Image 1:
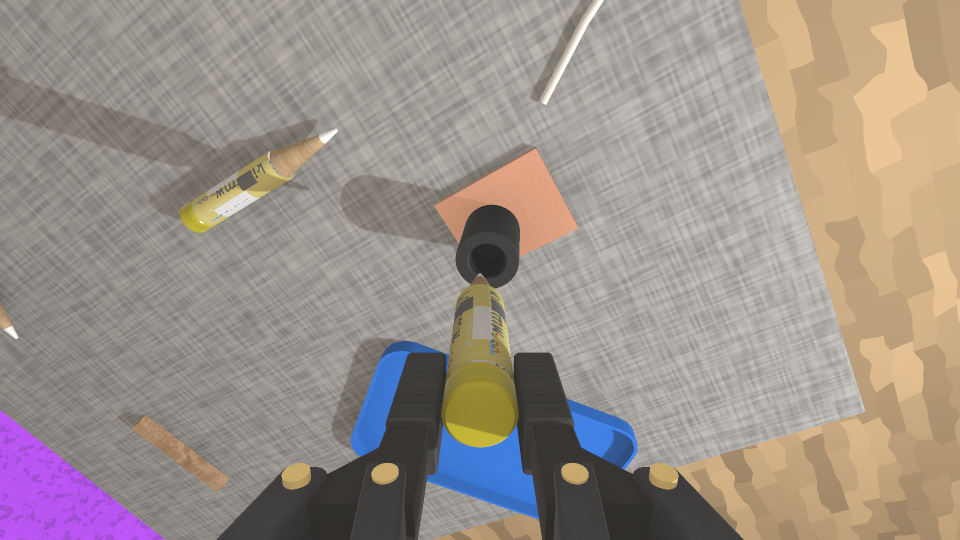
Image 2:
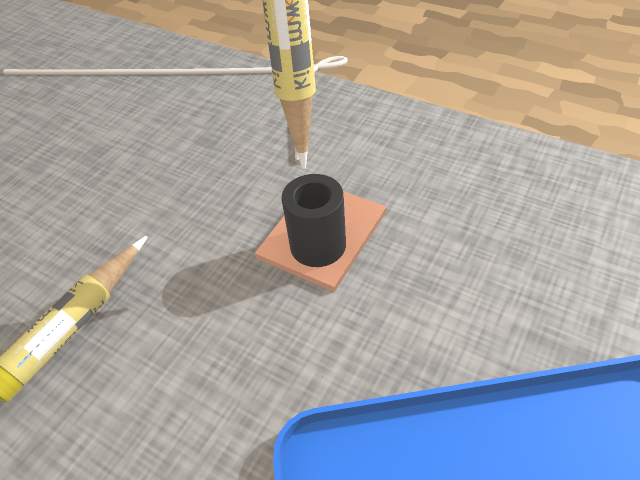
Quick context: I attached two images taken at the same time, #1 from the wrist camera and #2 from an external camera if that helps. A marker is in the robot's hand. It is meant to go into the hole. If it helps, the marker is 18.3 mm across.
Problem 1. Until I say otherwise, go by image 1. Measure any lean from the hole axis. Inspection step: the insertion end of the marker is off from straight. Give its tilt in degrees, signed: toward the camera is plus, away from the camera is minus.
-11°

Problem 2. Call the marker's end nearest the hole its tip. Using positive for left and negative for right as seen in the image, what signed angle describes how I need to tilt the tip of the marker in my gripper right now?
-3°

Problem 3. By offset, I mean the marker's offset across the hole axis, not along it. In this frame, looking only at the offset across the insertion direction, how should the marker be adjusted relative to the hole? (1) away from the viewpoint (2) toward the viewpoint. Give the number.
1

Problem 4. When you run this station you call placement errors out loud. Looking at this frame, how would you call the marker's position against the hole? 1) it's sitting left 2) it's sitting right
1

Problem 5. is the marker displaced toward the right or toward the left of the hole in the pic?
toward the left

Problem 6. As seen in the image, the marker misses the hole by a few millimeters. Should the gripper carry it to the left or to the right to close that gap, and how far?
To the right, 2.2 mm
